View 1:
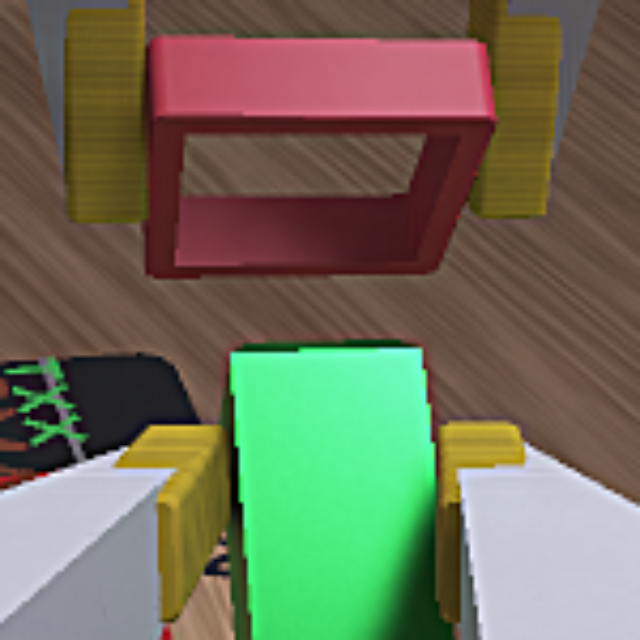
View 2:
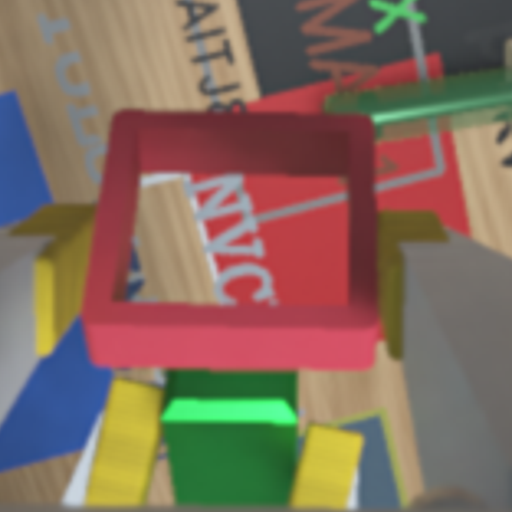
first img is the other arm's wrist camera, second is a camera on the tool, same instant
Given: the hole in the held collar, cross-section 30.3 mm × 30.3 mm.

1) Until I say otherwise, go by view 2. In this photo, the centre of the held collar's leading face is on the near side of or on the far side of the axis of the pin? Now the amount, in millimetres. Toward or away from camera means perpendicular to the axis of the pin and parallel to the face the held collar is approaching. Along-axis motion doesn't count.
far side, 2.0 mm
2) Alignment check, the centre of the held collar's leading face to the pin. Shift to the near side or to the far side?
near side
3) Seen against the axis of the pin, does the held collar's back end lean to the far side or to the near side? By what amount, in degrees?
0°
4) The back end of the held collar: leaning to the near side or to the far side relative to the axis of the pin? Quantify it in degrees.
0°
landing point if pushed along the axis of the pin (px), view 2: (244, 344)
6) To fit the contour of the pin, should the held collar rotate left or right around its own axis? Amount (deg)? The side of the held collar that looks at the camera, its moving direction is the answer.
0°
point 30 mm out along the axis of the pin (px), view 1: (291, 135)
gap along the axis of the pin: 22.1 mm
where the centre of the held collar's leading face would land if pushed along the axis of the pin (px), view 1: (327, 378)
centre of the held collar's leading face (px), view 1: (310, 204)
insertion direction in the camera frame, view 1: [0.12, 0.94, -0.33]
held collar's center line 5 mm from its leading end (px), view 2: (238, 234)
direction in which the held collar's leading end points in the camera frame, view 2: [-0.03, 0.63, 0.77]
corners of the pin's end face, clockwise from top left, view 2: (183, 311), (286, 313), (283, 402), (174, 400)
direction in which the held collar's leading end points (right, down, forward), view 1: [0.11, 0.94, -0.33]
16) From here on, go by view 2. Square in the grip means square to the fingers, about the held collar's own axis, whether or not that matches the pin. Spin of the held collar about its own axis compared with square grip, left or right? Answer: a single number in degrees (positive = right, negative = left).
0
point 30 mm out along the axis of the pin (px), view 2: (223, 233)
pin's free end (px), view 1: (313, 371)
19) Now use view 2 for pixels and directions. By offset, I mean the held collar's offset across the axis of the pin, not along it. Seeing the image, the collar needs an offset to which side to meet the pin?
The left
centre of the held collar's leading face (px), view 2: (239, 256)
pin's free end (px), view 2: (232, 355)
